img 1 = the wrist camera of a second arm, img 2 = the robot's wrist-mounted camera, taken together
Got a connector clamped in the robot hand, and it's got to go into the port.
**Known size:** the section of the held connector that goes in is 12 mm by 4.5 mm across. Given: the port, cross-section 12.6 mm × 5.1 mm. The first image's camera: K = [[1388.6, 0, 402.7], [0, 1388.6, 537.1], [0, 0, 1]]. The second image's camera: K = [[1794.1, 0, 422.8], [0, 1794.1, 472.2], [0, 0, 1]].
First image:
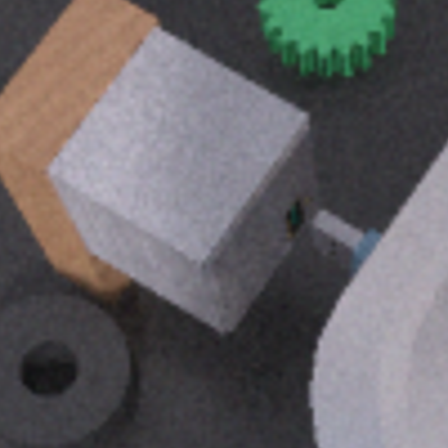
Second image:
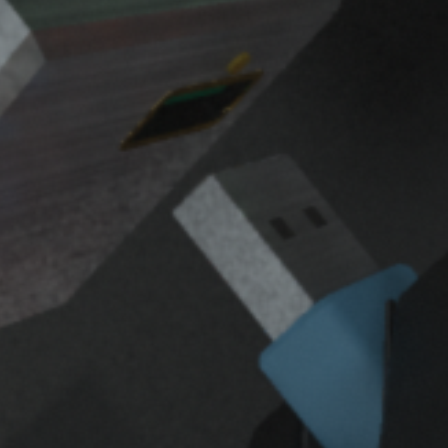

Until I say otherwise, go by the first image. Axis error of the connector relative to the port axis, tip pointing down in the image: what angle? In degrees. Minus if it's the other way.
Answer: 0
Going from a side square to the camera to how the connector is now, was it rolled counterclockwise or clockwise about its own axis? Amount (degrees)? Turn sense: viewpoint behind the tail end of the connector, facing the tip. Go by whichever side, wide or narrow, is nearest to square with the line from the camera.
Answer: Can't tell exactly from this view: probably between 40° clockwise and 0°. I'd look again from closer, or from another side.
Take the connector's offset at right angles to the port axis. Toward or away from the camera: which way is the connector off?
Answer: Toward the camera
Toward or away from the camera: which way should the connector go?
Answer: Away from the camera
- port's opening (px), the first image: (294, 218)
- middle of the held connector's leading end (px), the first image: (317, 228)
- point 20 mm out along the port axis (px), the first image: (367, 261)
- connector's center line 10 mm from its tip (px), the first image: (353, 250)
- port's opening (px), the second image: (193, 109)
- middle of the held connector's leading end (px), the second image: (230, 181)
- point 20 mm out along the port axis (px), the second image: (361, 318)
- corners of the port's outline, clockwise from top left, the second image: (167, 97), (256, 77), (216, 120), (126, 143)
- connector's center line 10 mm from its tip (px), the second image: (315, 287)
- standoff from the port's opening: 6 mm
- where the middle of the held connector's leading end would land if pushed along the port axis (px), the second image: (176, 113)
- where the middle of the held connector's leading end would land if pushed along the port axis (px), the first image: (294, 214)
